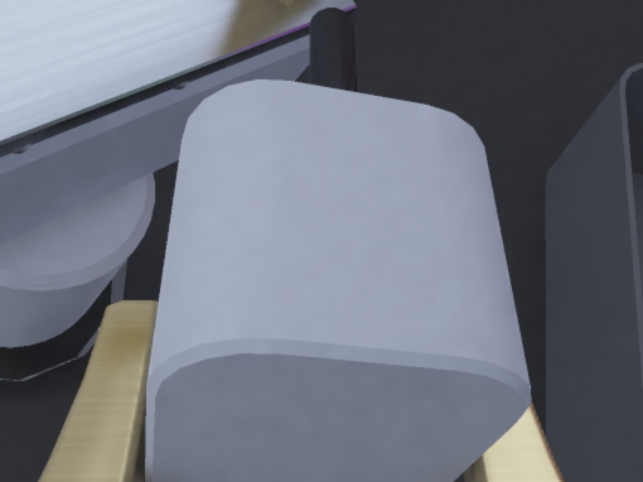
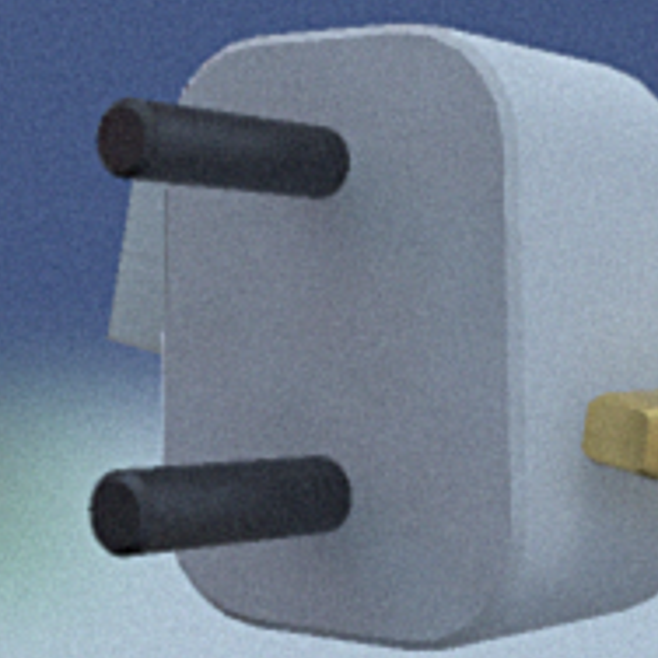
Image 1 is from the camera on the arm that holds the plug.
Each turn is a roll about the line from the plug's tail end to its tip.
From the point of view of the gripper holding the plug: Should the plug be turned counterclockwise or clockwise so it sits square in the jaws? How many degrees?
Counterclockwise, 11°

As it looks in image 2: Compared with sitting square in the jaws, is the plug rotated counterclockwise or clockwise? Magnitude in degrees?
Counterclockwise, 11°

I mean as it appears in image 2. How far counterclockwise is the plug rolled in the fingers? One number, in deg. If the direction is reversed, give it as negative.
11
